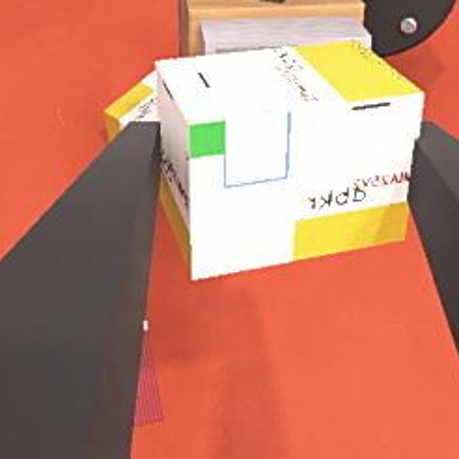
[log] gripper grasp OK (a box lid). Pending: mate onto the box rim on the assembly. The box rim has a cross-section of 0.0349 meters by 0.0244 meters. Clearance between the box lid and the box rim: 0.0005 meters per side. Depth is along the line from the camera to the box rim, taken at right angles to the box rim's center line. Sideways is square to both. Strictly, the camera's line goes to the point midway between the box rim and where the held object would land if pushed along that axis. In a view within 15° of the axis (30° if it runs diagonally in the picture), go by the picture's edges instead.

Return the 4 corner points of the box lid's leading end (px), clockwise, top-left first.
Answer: (154, 61), (356, 39), (345, 169), (160, 198)
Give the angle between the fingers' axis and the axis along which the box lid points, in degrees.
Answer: 16°
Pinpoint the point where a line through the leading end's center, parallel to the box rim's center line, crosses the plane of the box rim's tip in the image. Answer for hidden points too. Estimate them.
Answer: (249, 97)
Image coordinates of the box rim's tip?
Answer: (286, 93)
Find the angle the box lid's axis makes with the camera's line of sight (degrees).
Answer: 33°
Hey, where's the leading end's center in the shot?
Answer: (257, 119)
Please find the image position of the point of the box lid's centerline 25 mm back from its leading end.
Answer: (304, 183)
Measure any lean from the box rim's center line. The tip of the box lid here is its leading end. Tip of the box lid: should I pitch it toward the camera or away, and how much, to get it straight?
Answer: Away, 4°
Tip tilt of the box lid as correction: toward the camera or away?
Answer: As correction, the tip should be tilted 4° away from the camera.
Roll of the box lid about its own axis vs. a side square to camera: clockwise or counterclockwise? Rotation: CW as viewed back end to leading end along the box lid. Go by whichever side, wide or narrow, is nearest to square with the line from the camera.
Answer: Clockwise
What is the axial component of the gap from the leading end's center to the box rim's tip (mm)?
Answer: 10.8 mm
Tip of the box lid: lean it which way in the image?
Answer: Right
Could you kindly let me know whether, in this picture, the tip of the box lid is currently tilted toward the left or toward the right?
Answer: The tip is tilted toward the left.
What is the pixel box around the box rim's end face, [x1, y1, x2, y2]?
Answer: [205, 36, 371, 147]
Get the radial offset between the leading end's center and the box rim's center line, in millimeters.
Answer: 8.0 mm
